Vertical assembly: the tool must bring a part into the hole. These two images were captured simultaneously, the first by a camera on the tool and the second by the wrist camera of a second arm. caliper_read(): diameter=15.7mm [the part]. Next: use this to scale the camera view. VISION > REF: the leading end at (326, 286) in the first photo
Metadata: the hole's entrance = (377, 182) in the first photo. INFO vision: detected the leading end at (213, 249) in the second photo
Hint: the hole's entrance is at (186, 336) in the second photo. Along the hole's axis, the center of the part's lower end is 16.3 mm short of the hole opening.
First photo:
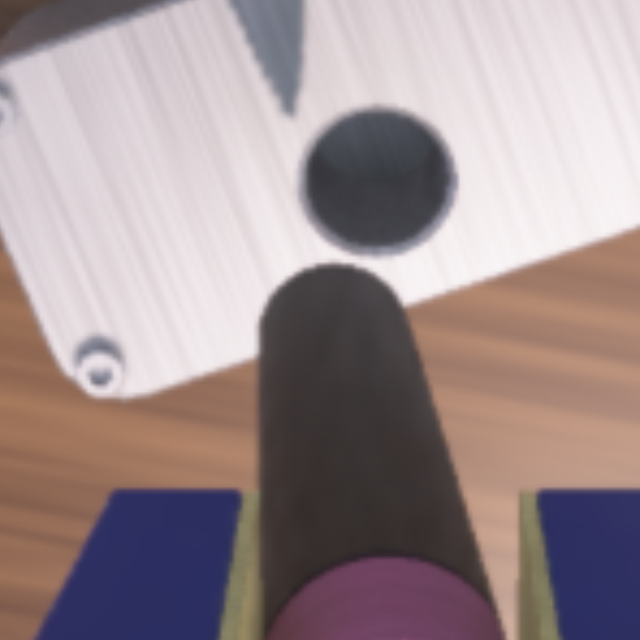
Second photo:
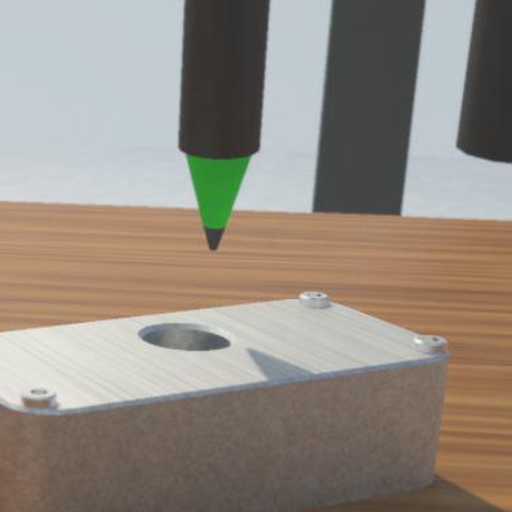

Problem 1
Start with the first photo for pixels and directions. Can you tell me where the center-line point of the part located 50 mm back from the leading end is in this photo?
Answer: (347, 429)
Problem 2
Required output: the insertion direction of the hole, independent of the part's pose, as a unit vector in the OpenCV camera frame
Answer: [-0.02, -0.24, 0.97]
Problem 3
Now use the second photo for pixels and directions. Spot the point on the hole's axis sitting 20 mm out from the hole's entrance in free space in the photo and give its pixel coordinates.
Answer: (193, 238)
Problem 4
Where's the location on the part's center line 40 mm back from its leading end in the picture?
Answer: (224, 51)
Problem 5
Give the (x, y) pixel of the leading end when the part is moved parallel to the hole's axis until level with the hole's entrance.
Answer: (207, 326)
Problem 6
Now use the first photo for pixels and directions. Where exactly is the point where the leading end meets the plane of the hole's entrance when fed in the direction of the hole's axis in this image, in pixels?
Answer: (328, 235)
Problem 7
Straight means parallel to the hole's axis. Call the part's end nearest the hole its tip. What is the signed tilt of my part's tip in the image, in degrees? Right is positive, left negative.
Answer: -3.0°
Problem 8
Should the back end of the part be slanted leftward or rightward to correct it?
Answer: It should be slanted leftward.
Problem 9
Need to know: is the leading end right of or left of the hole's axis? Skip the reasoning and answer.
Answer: left
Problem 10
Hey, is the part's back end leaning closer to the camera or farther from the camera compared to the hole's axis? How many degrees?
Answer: closer, 7.6°
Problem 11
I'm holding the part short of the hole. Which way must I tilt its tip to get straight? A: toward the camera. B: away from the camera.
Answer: A
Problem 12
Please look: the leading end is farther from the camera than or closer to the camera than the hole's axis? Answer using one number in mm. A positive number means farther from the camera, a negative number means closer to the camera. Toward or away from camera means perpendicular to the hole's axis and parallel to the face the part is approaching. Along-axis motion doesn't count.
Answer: 6.9
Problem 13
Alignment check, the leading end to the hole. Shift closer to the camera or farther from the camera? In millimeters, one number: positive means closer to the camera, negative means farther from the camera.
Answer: 6.9
